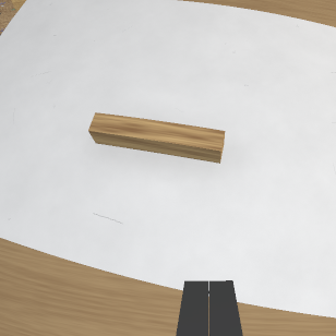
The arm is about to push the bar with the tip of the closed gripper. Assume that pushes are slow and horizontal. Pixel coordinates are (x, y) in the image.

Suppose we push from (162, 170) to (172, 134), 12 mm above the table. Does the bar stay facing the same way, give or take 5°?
No.
